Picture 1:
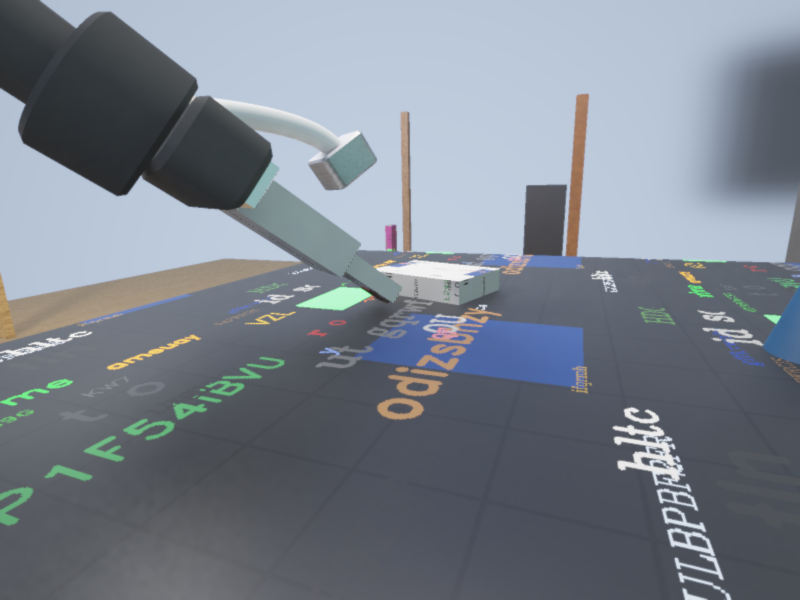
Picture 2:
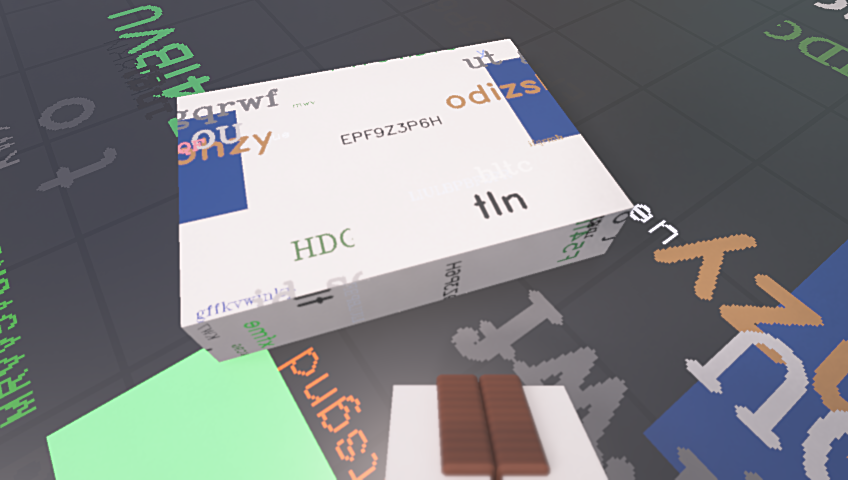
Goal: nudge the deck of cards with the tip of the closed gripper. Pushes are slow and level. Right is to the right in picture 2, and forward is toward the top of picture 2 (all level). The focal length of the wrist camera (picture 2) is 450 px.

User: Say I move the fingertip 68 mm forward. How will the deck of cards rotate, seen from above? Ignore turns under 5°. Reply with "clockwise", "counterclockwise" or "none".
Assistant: counterclockwise
